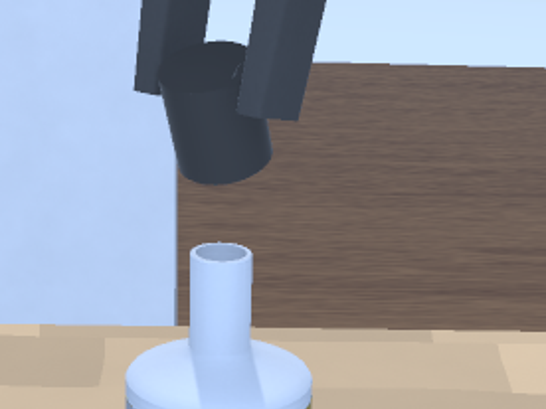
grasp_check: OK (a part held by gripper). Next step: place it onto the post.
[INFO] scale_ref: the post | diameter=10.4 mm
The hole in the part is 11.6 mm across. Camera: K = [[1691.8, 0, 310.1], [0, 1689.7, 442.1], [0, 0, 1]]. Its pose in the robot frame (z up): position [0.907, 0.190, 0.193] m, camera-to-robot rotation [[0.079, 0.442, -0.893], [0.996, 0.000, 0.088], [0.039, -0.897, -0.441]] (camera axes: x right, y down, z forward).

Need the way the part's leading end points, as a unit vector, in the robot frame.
[-0.26, 0.20, -0.94]
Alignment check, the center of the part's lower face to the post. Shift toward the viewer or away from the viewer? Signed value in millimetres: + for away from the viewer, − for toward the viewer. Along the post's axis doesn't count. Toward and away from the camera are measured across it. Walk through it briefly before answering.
Leading end at (225, 158), post at (221, 252)
Gap along the axis ≈ 16.3 mm
Pushed straight on, it lands at (224, 254)
Its miss has a component of 1.7 px toward the viewer
Scale that way ≈ 2.06 px/mm
Offset = 1.7 / 2.06 = 0.8 mm
Answer: 0.8
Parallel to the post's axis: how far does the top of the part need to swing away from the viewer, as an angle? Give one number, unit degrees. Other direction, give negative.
16
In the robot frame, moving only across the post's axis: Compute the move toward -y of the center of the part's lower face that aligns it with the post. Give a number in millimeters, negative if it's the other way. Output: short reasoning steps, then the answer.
Move to the right ≈ -0.5 mm, along [0.04, 1.00, 0.00]
Move away from the viewer ≈ 0.8 mm, along [-1.00, 0.04, 0.00]
y: -0.5 × 1.0 + 0.8 × 0.04 = -0.5 mm
Answer: 0.5
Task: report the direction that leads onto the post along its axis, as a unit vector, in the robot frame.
[0.00, 0.00, -1.00]
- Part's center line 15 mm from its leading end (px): (209, 77)
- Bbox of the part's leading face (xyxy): [178, 132, 272, 186]
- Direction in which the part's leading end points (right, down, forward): [0.14, 0.73, 0.67]
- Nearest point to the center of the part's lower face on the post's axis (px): (222, 157)
